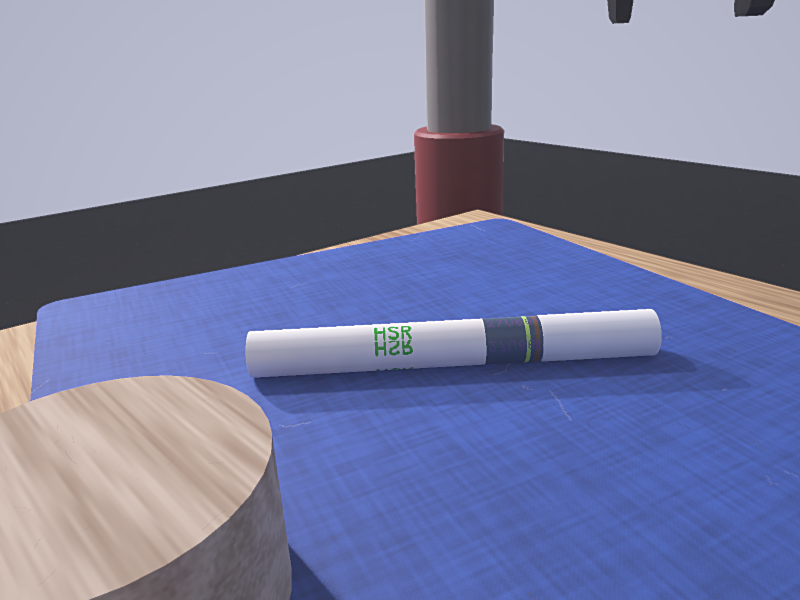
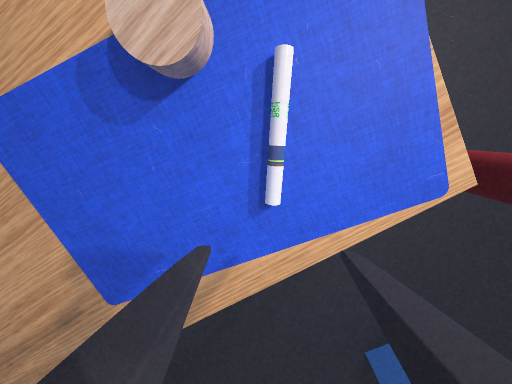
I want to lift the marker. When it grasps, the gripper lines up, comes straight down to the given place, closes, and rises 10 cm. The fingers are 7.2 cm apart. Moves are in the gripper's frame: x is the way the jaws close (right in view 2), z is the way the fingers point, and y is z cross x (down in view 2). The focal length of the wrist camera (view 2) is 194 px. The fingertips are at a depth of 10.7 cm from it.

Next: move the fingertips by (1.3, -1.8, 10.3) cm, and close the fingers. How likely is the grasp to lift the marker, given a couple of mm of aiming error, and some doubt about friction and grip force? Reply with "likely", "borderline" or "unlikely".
likely
